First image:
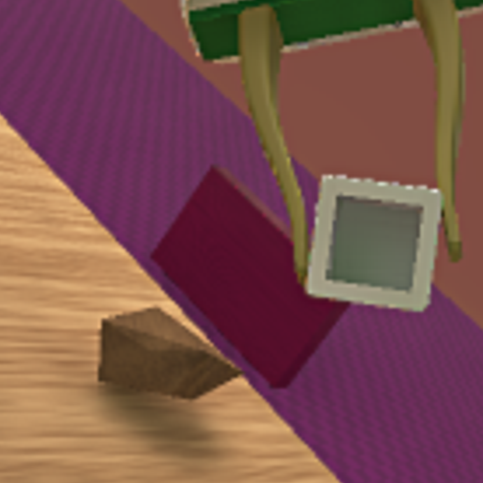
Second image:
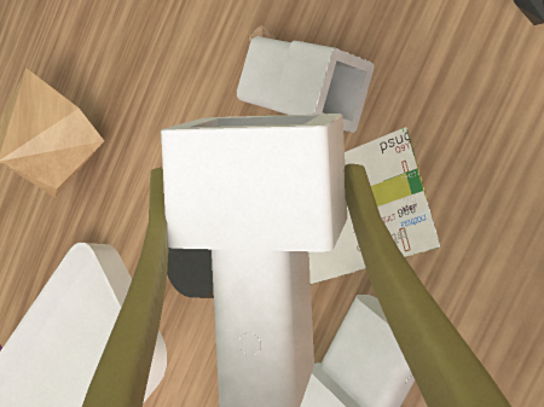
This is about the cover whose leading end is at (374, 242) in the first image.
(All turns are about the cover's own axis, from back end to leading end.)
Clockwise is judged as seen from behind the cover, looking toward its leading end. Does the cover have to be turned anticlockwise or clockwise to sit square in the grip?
clockwise
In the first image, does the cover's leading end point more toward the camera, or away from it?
toward
